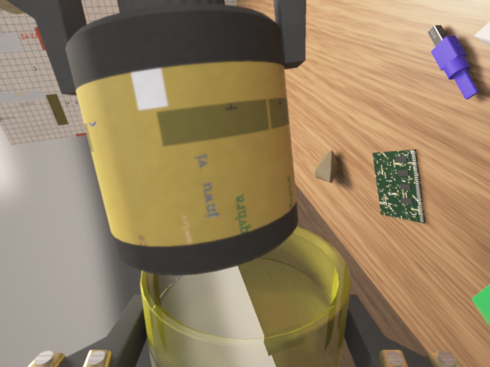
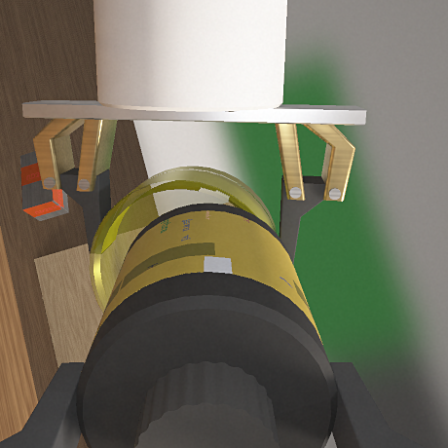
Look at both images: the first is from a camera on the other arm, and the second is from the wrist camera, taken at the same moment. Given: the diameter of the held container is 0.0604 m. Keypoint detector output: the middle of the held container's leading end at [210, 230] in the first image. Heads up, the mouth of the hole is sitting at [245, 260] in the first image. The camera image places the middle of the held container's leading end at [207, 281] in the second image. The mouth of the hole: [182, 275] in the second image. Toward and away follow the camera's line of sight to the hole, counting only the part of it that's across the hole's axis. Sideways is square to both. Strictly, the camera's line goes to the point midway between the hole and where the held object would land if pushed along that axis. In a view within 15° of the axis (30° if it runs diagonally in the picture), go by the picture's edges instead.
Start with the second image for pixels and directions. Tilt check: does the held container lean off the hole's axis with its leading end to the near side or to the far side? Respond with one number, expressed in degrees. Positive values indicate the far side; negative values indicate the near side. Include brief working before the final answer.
Leading end at [207, 281]
50 mm back along its center line: [207, 381]
If it were straight, that would be at [181, 364]
The difference has a component of 7.3 px to the far side
At about 3.52 px/mm, that's 7.3 / 3.52 = 2.1 mm
Its back end leans asin(2.1 / 50) = 2° that way, so its leading end points to the near side
So: -2

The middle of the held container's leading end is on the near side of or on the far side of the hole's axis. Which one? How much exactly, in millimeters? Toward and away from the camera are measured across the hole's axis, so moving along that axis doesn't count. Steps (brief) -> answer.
The second image: leading end at [207, 281], hole at [182, 275]
The first image: leading end at [210, 230], hole at [245, 260]
Let g be the gap along the axis, d the offset away from the second image's camera, and s the offset to the right in the second image
s ≈ 9.7 mm
In the second image it looks -1.7 mm out along the axis: 0.43 g + 0.9 d - 0.05 s = -1.7
In the first image it looks 10.2 mm out along the axis: 0.83 g + 0.52 d + 0.19 s = 10.2
Solving: g = 15.6 mm, d = -8.8 mm
So: near side, 8.8 mm

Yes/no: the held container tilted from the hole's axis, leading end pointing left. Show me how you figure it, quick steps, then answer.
Leading end at [207, 281]
50 mm back along its center line: [207, 381]
If it were straight, that would be at [181, 364]
The difference has a component of 30.2 px right
At about 4.01 px/mm, that's 30.2 / 4.01 = 7.5 mm
Its back end leans asin(7.5 / 50) = 9° that way, so its leading end points left
So: yes

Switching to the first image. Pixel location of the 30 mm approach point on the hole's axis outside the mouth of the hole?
[245, 186]

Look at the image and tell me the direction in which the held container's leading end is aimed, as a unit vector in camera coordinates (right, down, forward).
[0.13, 0.97, 0.23]

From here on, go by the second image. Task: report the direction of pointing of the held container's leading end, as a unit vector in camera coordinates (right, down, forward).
[-0.01, -0.29, 0.96]

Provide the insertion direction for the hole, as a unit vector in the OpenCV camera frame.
[0.11, -0.20, 0.97]

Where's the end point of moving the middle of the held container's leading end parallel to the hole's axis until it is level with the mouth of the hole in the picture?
[213, 264]

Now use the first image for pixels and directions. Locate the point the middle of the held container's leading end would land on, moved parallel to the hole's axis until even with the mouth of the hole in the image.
[212, 268]

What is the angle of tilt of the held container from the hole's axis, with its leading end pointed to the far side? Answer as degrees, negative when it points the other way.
-6

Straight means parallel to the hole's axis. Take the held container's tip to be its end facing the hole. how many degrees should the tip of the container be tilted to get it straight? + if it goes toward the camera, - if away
-6°
